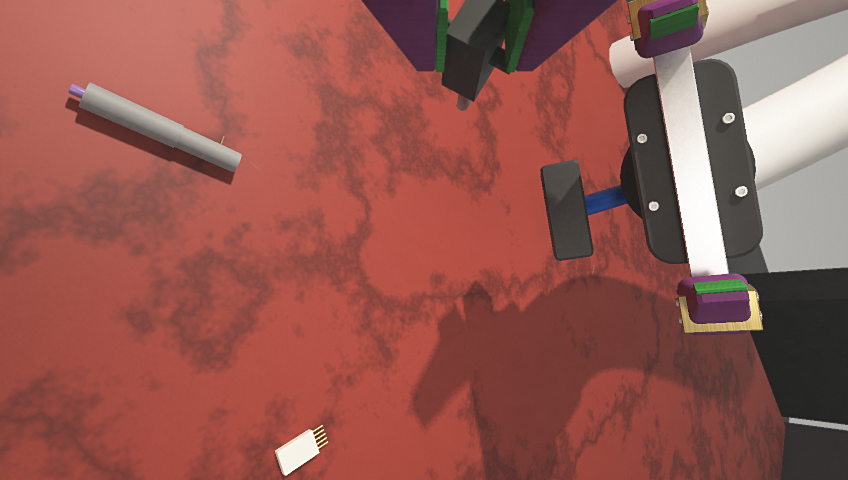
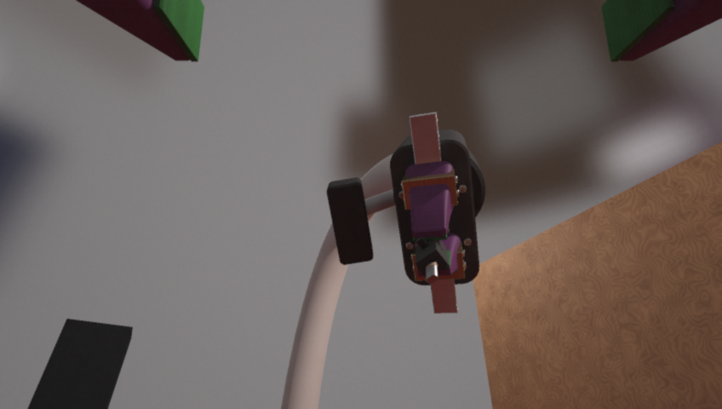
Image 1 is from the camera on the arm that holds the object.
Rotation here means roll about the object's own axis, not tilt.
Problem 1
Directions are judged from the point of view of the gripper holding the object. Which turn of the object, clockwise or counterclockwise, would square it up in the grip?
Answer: counterclockwise

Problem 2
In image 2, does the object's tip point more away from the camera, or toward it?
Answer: toward
